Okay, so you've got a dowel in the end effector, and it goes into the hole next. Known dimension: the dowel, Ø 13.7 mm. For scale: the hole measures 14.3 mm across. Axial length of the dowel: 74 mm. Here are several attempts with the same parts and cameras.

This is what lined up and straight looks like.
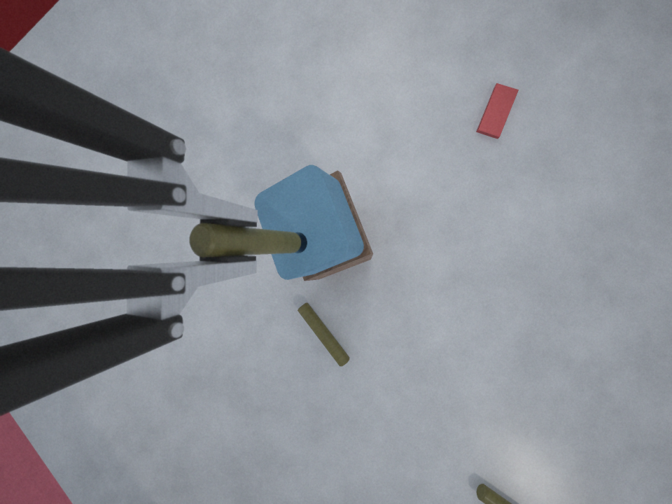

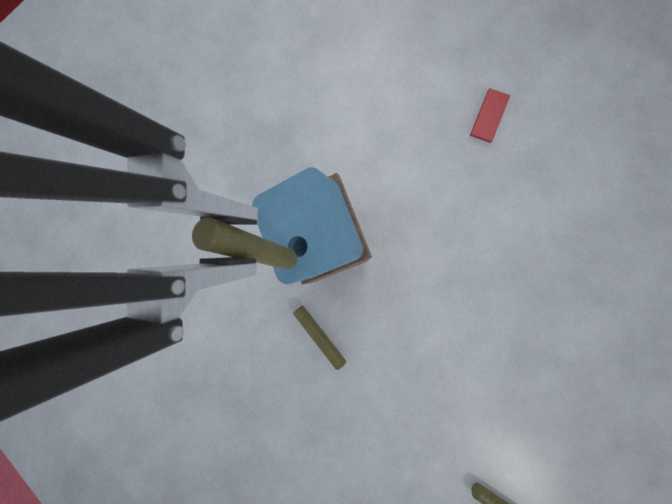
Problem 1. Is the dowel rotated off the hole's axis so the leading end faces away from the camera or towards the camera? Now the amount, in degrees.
1 deg away
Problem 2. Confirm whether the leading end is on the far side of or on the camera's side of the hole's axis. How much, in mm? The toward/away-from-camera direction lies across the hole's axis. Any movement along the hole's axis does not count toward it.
5.1 mm to the far side
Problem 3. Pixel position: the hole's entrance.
(297, 246)

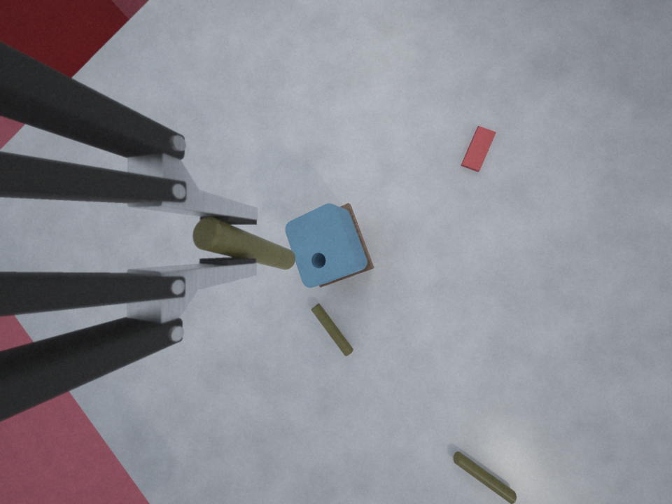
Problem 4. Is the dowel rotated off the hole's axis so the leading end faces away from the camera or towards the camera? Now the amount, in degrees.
6 deg away
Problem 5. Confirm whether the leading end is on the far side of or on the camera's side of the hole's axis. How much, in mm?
9.5 mm to the camera's side
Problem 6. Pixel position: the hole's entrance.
(318, 260)

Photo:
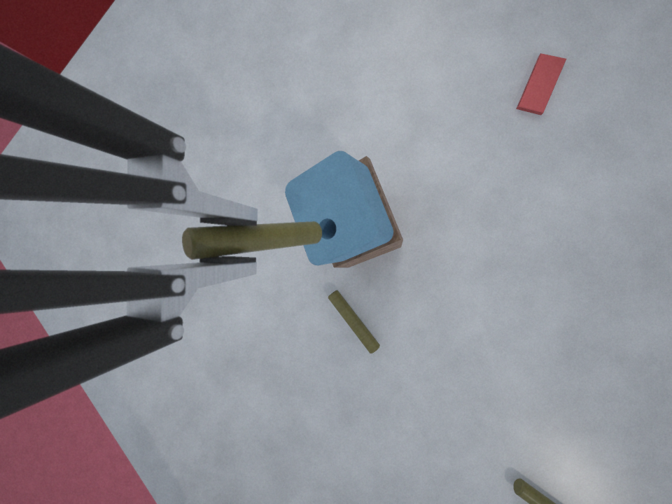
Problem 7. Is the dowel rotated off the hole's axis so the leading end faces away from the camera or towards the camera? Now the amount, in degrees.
16 deg towards
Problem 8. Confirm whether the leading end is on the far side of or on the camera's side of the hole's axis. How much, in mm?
3.3 mm to the camera's side
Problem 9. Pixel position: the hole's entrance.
(327, 228)
